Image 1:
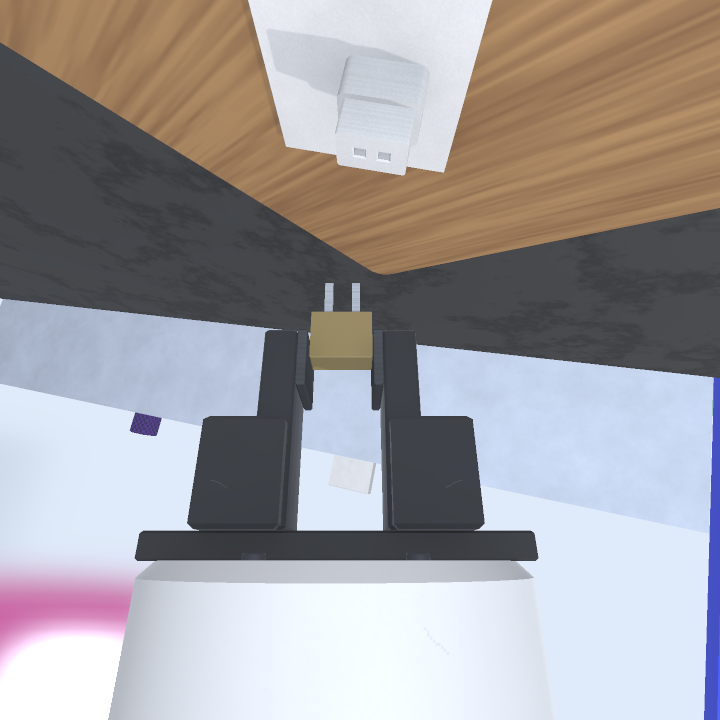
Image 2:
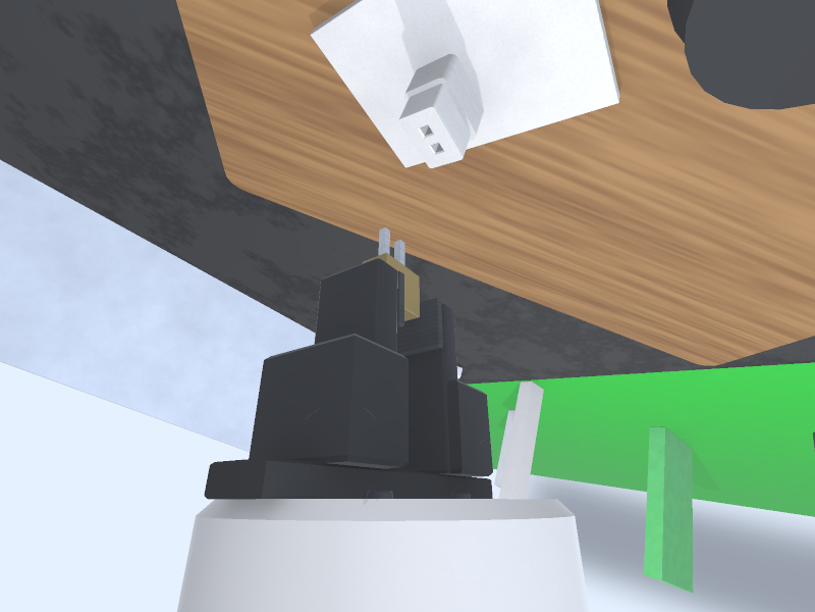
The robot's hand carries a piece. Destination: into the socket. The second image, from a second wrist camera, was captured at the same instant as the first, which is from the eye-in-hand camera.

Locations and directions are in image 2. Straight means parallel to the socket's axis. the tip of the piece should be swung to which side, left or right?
right
